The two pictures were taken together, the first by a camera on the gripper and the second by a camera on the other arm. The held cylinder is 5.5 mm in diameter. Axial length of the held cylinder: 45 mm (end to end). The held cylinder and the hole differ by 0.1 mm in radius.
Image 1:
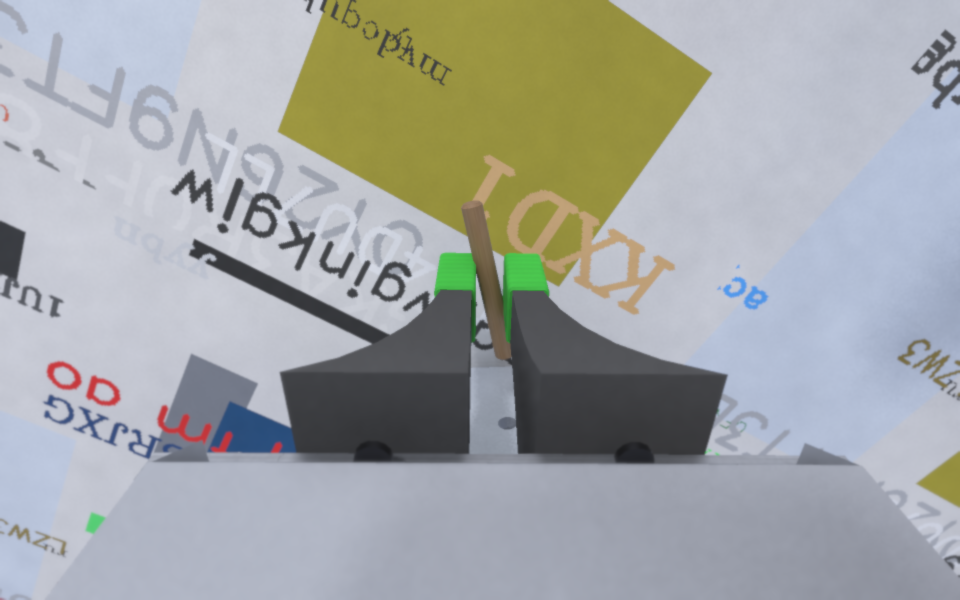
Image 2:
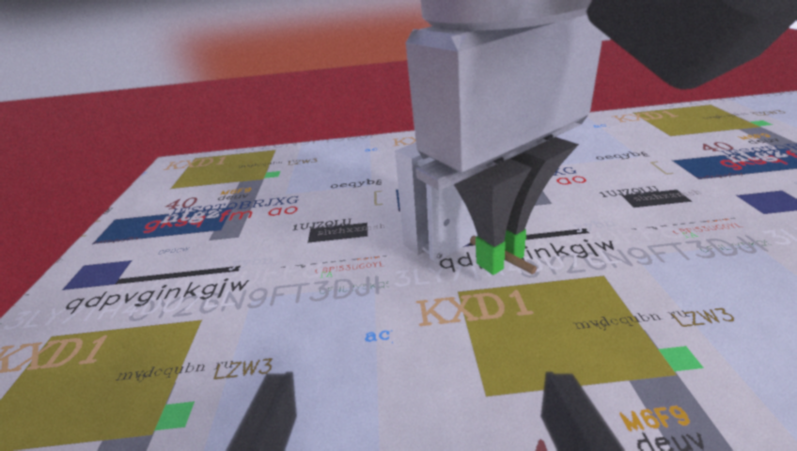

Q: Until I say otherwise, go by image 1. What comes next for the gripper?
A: Tilt the held cylinder's tail end 9° to the right and 3° nearer to the camera, pivoting on its tip. Move the held cylinder 1 mm nearer to the camera. Then push it straight in.
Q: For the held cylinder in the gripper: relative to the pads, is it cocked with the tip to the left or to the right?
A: Right
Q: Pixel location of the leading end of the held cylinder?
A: (505, 356)
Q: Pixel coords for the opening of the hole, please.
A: (507, 423)
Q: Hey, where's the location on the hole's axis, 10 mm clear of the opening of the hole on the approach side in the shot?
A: (506, 396)
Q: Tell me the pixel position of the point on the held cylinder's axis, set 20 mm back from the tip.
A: (491, 292)
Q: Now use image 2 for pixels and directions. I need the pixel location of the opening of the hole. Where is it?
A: (446, 222)
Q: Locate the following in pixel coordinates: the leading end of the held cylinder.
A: (471, 238)
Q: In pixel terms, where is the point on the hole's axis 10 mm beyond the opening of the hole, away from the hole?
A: (456, 228)
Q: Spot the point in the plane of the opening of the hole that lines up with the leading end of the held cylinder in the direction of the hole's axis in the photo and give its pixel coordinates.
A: (446, 223)
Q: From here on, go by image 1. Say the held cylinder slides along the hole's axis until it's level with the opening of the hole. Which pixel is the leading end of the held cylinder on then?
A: (507, 421)
